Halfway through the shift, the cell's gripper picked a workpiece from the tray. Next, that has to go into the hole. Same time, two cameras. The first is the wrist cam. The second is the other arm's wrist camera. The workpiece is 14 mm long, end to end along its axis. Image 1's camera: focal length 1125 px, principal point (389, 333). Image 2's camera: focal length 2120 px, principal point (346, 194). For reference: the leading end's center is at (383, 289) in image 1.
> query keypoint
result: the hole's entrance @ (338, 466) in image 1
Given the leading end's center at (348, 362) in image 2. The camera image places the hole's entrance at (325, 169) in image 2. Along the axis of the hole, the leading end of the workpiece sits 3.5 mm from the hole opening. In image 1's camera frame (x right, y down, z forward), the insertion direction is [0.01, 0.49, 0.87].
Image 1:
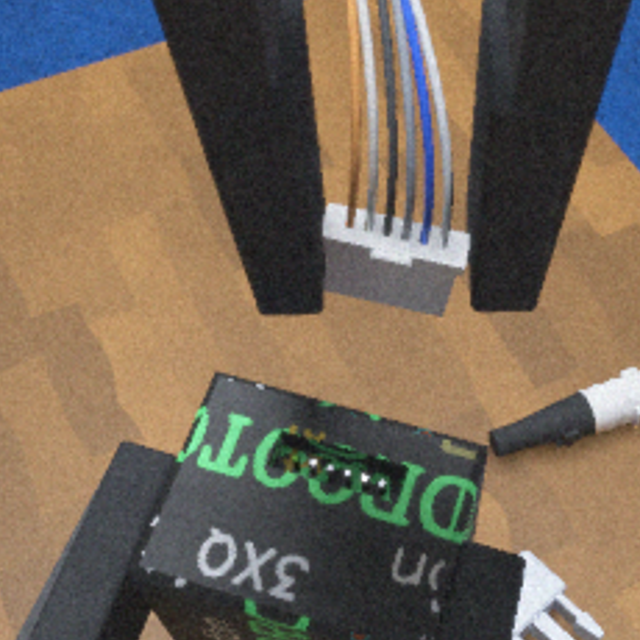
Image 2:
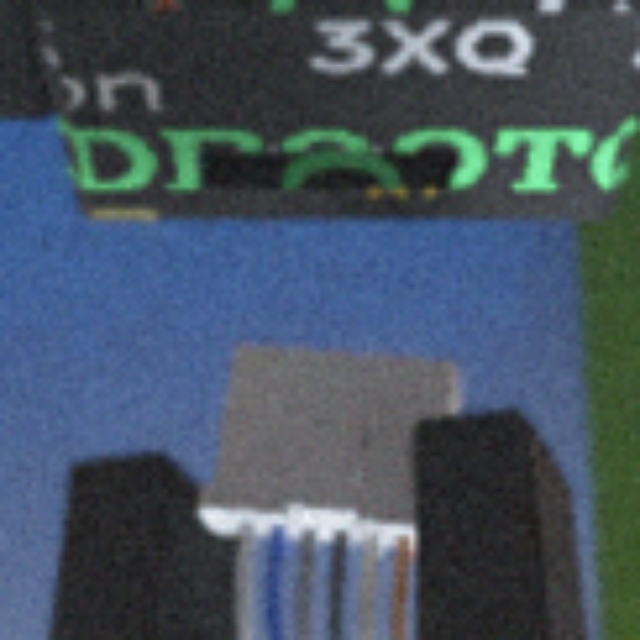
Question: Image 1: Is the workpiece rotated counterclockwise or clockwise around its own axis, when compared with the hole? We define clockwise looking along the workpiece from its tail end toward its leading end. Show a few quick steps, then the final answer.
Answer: Across its leading end, its midline runs from (322, 276) to (445, 303)
Matched to the hole, that would run from (324, 270) to (443, 309)
So it's rolled about 7° counterclockwise
=> counterclockwise
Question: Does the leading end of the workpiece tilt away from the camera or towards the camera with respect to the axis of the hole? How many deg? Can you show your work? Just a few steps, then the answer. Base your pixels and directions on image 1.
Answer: If it were straight, the workpiece would be seen about 32° from end-on
It's seen about 31° from end-on
Its tail end leans 32 - 31 = 1° towards the camera, so its leading end points away from the camera
=> away, 1°
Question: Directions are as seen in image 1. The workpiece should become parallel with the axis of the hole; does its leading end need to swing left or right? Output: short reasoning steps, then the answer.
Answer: Leading end at (383, 289)
10 mm back along its center line: (392, 252)
If it were straight, that would be at (382, 251)
The difference has a component of 9.4 px right
At about 7.38 px/mm, that's 9.4 / 7.38 = 1.3 mm
Its tail end leans asin(1.3 / 10) = 7° that way, so its leading end points left
=> right
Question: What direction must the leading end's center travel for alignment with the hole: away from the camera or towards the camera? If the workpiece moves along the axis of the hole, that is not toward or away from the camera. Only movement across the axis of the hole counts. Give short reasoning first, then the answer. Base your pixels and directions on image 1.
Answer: Image 1: leading end at (383, 289), hole at (338, 466)
Image 2: leading end at (348, 362), hole at (325, 169)
Let g be the gap along the axis, d the offset away from image 1's camera, and s the offset to the right in image 1
s ≈ 8.2 mm
In image 1 it looks 23.9 mm out along the axis: 0.39 g + 0.92 d - 0.06 s = 23.9
In image 2 it looks 15.8 mm out along the axis: 0.88 g + 0.45 d + 0.18 s = 15.8
Solving: g = 3.5 mm, d = 25.0 mm
=> towards
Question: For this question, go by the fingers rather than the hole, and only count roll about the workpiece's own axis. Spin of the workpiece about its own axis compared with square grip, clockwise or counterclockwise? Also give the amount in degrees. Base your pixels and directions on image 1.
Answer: clockwise, 11°
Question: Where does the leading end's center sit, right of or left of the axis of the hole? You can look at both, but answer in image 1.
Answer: right
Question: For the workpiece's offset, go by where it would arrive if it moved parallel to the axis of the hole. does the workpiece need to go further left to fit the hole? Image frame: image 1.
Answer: yes
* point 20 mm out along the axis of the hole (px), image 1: (329, 401)
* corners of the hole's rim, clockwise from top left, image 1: (280, 429), (409, 466), (397, 503), (266, 465)
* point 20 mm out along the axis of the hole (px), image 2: (324, 431)
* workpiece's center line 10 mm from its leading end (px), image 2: (332, 479)
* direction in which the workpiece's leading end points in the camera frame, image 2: [0.13, -0.89, 0.45]
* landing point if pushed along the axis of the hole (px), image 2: (348, 323)
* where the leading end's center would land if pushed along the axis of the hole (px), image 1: (384, 302)
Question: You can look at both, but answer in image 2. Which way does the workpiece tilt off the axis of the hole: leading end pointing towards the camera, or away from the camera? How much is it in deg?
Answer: towards, 2°
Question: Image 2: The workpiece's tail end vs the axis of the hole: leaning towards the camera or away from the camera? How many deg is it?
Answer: away, 2°
